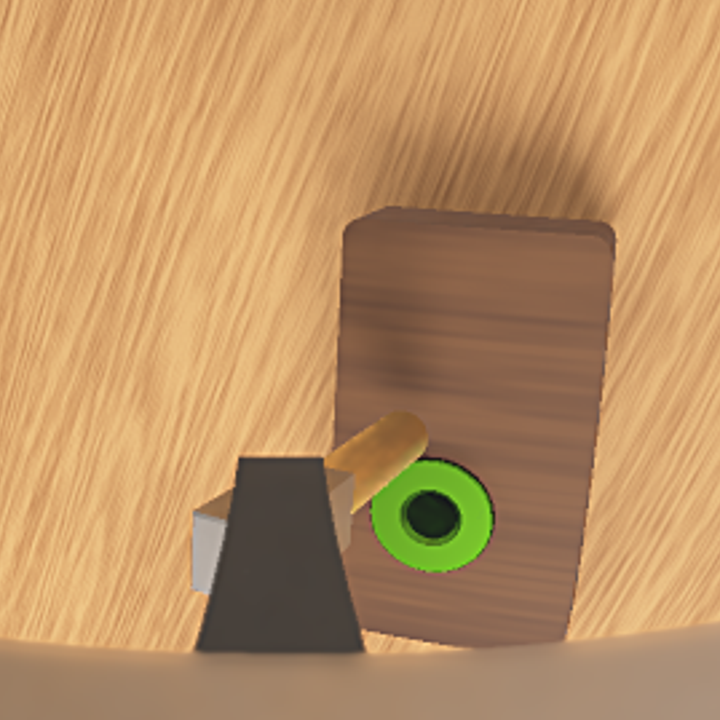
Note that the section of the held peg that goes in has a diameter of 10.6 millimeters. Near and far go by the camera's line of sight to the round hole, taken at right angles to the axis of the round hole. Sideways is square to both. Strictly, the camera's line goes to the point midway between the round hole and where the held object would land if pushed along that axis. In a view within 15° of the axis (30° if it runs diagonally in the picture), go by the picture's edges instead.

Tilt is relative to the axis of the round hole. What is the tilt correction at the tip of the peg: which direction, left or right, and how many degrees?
Left, 6°
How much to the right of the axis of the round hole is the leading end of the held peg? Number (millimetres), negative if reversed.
-14.2
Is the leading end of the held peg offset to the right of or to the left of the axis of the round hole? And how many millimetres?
14.2 mm left
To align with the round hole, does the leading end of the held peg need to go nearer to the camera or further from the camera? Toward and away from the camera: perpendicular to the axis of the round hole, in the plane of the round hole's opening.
further
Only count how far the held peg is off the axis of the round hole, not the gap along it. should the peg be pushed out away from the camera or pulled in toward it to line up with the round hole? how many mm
pushed out away from the camera, 17.1 mm
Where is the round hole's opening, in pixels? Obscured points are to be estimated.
(430, 518)
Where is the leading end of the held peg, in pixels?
(402, 436)
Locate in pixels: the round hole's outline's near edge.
(443, 499)
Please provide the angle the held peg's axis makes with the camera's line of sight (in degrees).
27
